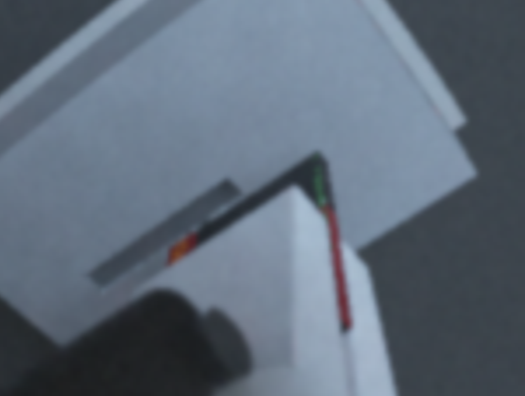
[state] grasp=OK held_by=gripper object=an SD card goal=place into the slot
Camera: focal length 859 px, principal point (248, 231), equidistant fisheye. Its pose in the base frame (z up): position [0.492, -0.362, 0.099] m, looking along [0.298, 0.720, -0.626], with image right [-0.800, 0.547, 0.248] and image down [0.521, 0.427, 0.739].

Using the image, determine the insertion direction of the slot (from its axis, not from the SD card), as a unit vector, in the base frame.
[0.00, 0.31, -0.95]
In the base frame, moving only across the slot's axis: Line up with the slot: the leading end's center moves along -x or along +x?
+x
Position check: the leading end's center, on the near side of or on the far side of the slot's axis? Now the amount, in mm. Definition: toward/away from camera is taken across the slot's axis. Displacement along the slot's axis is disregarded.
7.9 mm to the near side
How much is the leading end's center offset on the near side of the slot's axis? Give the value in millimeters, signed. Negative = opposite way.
7.9
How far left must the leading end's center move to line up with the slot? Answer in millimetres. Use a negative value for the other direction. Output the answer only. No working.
11.3
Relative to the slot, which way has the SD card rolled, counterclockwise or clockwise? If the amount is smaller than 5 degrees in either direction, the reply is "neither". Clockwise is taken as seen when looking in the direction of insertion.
neither
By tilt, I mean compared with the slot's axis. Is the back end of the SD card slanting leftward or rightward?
It slants leftward.
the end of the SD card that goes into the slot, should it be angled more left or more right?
left
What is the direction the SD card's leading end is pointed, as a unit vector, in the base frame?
[-0.04, 0.36, -0.93]
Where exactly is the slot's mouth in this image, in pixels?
(161, 237)
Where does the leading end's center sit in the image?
(245, 205)
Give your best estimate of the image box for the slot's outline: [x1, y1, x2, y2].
[85, 179, 242, 291]
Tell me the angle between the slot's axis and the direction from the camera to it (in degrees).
35
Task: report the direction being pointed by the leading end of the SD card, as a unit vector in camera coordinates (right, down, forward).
[0.00, -0.56, 0.83]
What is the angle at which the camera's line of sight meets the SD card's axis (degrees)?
32
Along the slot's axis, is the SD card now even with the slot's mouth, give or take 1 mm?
no
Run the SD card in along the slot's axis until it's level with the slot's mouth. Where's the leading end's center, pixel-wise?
(243, 185)
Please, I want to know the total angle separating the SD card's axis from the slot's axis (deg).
4
